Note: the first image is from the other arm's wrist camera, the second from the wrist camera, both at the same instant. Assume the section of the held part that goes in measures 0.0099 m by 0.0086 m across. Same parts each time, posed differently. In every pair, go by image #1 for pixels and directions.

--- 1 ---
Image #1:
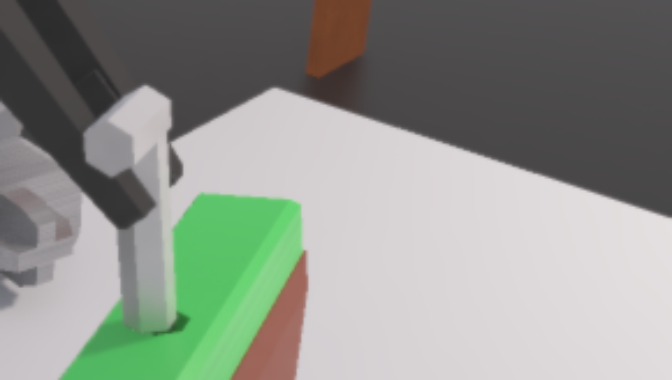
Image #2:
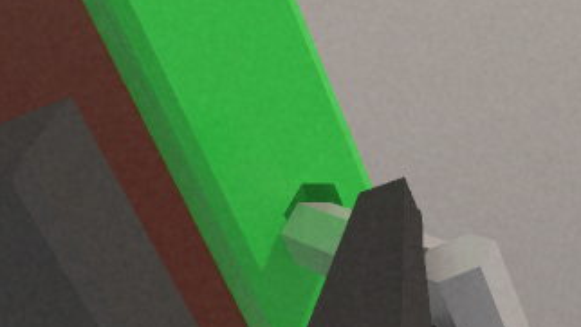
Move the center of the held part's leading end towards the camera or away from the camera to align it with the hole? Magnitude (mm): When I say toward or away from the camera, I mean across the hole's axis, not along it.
1 mm away
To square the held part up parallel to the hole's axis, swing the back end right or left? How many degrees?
1.5° left
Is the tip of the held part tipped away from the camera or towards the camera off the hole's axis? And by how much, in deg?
2.2° towards
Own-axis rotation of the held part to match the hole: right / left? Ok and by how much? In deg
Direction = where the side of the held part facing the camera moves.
0.2° left
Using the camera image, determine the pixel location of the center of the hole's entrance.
(163, 322)
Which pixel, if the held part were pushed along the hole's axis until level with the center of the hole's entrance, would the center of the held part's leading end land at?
(150, 325)

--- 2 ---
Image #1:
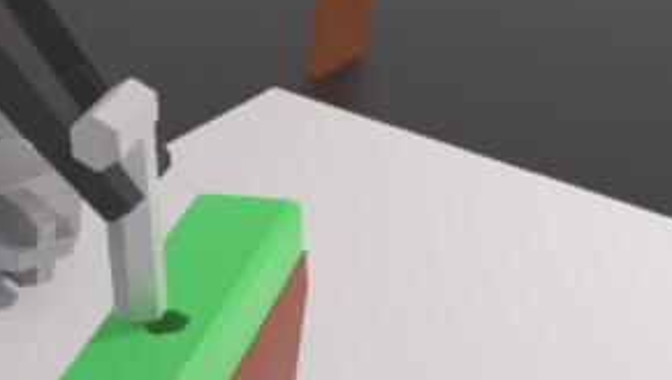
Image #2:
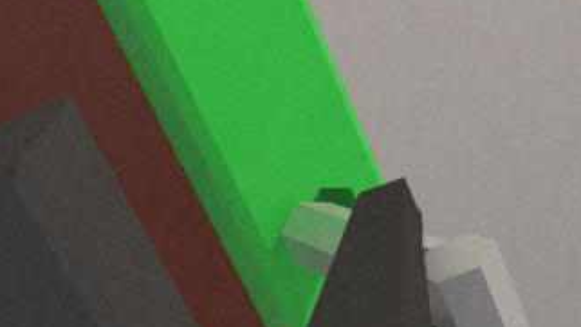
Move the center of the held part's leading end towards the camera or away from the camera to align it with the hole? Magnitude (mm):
2 mm towards
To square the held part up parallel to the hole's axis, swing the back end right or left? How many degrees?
0.3° left
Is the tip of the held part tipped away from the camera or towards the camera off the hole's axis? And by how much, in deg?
0.7° towards
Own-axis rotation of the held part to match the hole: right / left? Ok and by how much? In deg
0.0°
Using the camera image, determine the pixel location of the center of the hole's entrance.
(163, 322)
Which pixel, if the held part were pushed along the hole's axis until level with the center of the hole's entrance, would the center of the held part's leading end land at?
(142, 318)

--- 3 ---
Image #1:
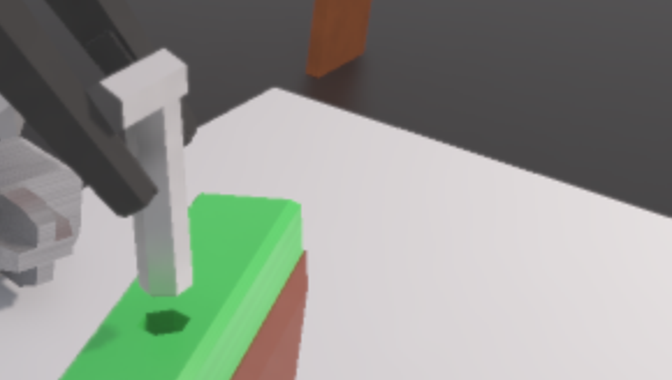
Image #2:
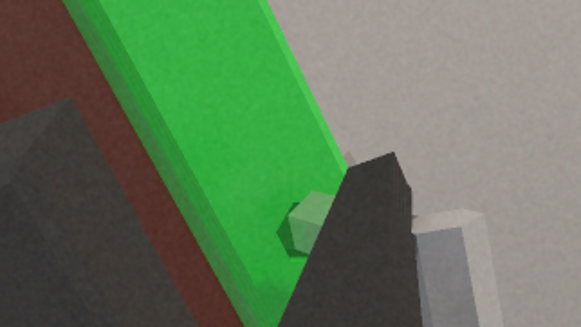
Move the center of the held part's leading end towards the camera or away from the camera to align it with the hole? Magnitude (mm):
2 mm towards
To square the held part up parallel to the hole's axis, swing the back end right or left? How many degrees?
0.3° left
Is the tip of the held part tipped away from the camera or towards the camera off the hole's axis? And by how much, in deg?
0.7° towards
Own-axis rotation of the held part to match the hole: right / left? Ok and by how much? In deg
15.4° right
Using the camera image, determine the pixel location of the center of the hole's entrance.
(163, 322)
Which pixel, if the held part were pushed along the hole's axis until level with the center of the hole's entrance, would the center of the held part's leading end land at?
(168, 316)

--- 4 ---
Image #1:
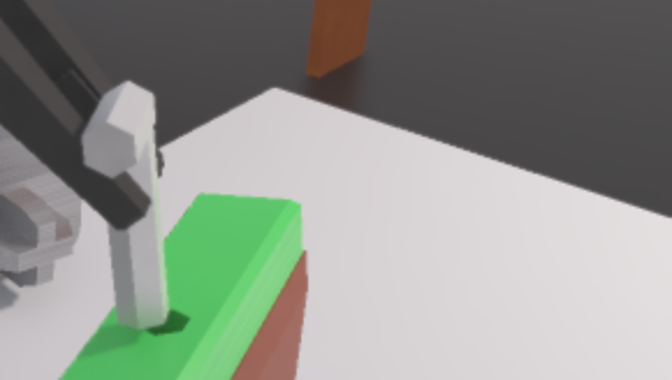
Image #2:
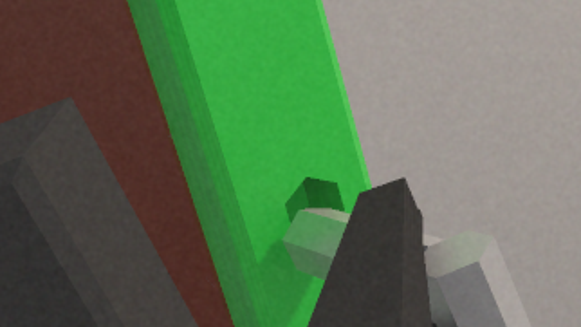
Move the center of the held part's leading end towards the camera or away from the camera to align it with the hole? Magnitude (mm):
2 mm away
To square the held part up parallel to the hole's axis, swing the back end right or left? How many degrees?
0.0°
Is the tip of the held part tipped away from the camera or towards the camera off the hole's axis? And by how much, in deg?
0.0°
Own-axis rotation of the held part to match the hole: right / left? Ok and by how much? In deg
10.0° left
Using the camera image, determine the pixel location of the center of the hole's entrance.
(163, 322)
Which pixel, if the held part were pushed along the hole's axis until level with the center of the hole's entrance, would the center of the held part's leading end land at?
(144, 328)

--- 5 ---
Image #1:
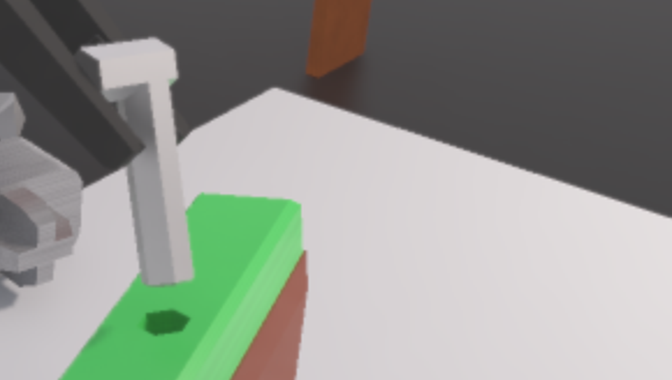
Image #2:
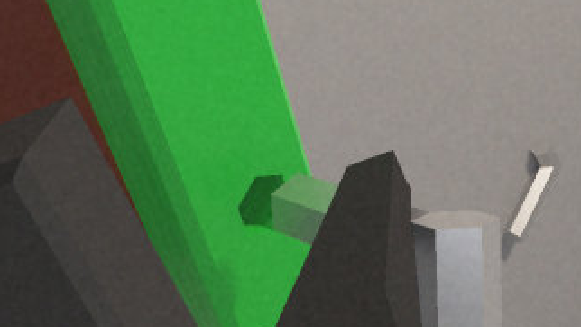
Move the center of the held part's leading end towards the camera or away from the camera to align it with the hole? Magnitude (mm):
2 mm towards
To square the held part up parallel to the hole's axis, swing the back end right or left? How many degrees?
2.7° right
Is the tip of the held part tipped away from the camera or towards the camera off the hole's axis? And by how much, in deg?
18.4° towards
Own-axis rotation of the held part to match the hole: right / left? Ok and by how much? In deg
22.6° right
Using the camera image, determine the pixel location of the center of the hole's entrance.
(163, 322)
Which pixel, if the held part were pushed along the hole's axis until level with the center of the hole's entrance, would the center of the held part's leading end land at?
(170, 317)
